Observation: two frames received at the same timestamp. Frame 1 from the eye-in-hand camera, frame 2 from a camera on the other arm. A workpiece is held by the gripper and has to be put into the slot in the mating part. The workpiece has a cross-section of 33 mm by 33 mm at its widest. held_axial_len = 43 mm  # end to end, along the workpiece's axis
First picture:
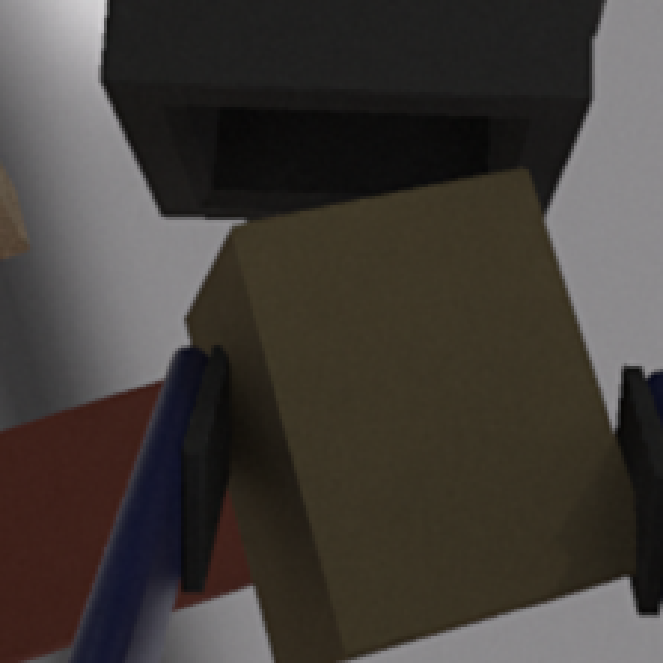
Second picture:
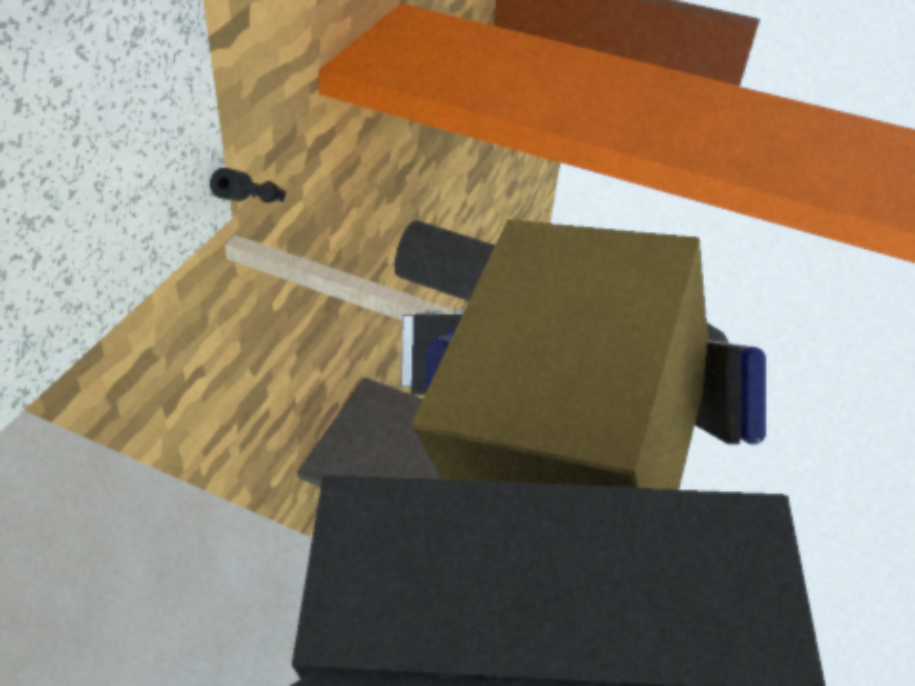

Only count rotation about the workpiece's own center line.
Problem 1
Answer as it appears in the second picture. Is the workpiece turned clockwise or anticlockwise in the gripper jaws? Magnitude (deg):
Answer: anticlockwise, 15°

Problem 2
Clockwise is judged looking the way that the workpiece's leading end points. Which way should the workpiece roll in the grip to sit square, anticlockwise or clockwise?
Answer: anticlockwise

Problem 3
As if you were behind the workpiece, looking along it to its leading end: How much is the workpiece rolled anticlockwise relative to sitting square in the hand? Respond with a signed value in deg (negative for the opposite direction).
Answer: -15

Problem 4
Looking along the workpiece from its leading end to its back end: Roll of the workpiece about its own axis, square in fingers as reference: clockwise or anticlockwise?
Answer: anticlockwise
